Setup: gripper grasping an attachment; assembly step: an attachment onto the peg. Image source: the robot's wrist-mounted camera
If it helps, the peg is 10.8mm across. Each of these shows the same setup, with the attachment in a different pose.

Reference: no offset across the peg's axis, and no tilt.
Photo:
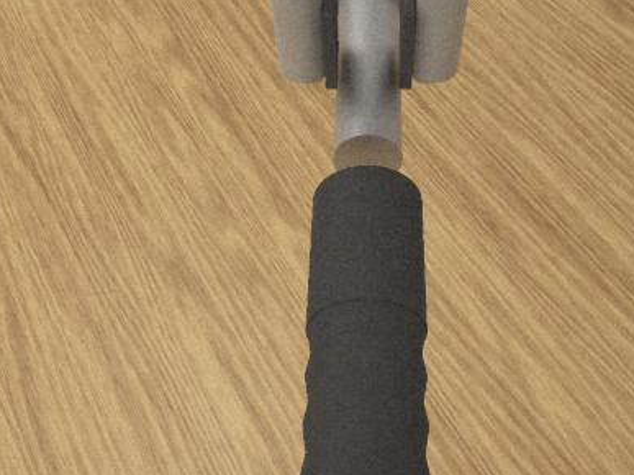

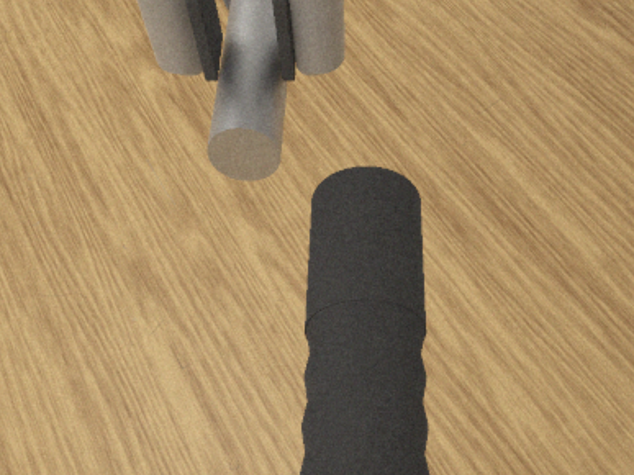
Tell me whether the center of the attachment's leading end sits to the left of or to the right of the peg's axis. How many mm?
Right, 18.5 mm

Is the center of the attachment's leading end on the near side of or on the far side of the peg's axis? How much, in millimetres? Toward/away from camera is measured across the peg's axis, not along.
Far side, 3.3 mm

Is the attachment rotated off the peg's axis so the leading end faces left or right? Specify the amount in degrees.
0°

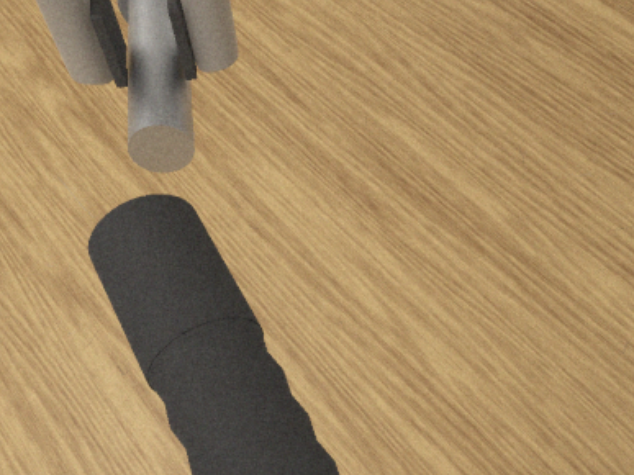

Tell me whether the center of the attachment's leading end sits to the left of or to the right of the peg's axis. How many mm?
Left, 2.8 mm

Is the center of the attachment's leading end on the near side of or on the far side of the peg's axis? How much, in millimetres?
Near side, 5.6 mm

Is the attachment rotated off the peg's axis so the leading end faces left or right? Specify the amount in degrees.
Left, 20°

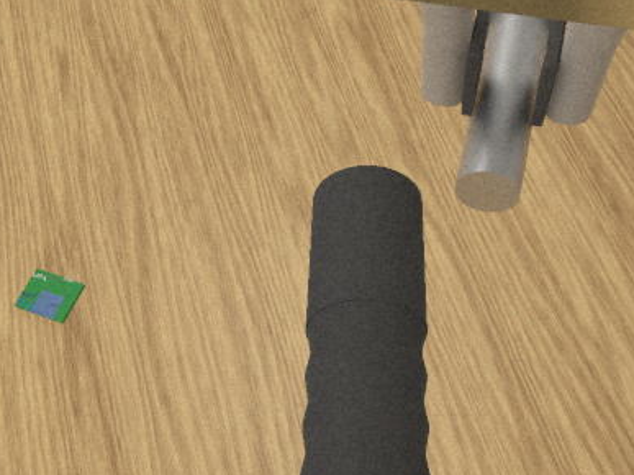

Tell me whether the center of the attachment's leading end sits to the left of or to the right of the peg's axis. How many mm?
Left, 17.8 mm

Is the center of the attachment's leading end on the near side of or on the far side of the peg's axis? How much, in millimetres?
Near side, 8.7 mm

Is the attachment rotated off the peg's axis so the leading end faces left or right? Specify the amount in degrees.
Left, 12°

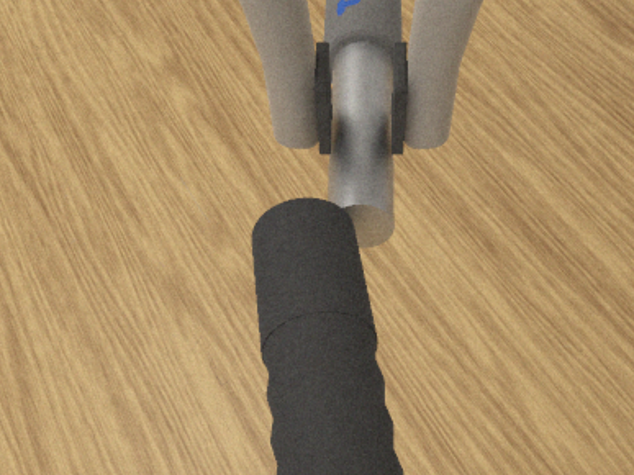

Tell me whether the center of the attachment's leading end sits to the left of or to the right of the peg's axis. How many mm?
Left, 8.9 mm

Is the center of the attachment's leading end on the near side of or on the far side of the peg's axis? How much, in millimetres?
Far side, 0.7 mm

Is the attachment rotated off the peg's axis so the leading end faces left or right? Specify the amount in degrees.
Left, 9°

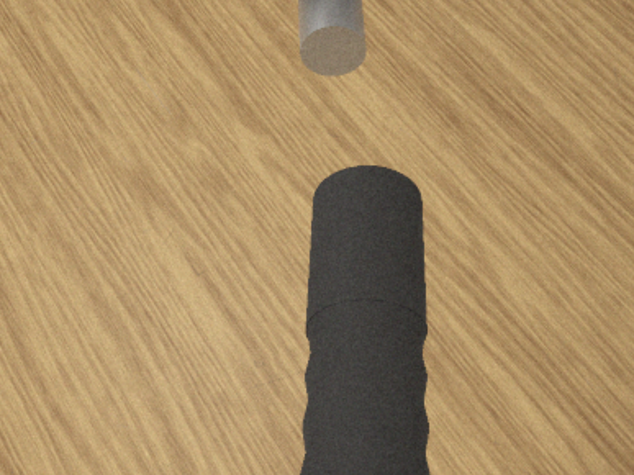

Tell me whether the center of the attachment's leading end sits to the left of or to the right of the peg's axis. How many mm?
Right, 3.6 mm

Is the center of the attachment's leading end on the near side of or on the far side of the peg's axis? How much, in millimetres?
Far side, 1.8 mm

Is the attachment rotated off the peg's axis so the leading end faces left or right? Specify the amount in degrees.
Right, 4°

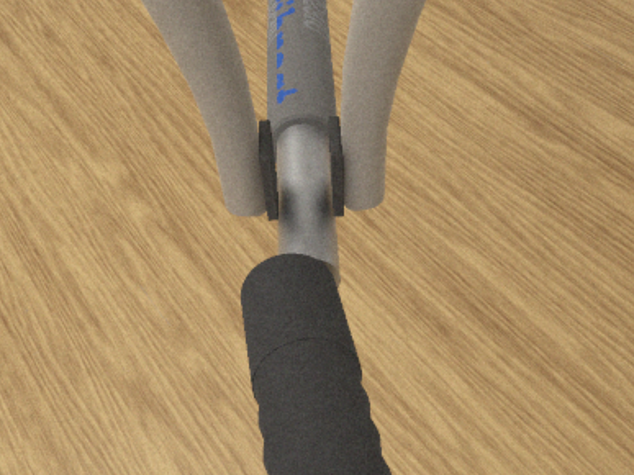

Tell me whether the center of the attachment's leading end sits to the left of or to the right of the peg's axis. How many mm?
Left, 3.6 mm

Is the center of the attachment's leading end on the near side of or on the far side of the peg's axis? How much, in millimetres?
Near side, 0.1 mm

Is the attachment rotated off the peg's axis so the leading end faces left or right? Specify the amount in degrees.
Left, 7°

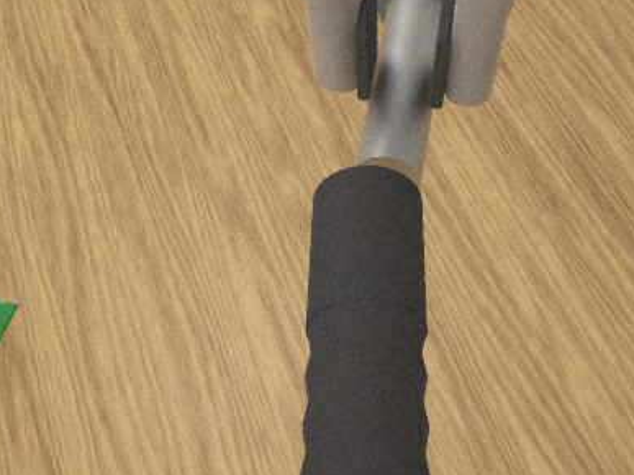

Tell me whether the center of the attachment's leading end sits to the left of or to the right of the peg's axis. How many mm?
Left, 2.3 mm

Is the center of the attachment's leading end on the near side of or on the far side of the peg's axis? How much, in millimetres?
Near side, 3.4 mm

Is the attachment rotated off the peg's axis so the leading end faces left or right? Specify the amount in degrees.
Left, 8°
